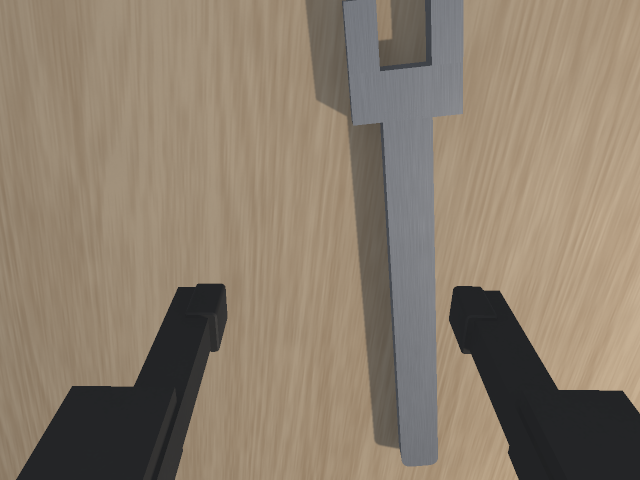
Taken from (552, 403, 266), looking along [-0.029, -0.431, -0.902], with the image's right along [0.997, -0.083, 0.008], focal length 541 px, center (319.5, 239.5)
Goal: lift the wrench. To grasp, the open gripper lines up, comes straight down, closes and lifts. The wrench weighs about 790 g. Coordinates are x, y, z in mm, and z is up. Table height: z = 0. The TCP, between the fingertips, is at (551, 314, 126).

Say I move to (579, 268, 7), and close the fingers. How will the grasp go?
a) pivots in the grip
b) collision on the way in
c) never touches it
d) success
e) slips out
d

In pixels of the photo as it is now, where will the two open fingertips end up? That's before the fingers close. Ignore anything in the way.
(324, 252) and (451, 254)

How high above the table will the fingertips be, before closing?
7 mm
